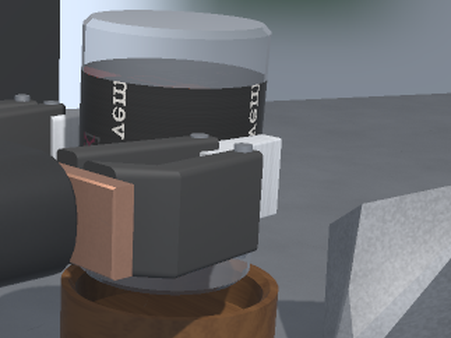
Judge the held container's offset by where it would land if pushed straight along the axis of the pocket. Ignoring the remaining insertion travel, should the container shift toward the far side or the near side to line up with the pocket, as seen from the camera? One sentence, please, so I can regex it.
It should shift toward the near side.

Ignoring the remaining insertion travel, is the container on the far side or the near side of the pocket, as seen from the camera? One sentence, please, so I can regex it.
It is on the far side.

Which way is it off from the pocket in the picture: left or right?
Left

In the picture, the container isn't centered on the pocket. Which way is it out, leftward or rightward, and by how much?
Leftward, 2.4 mm

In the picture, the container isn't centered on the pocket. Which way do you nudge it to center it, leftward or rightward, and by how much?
Rightward, 2.4 mm
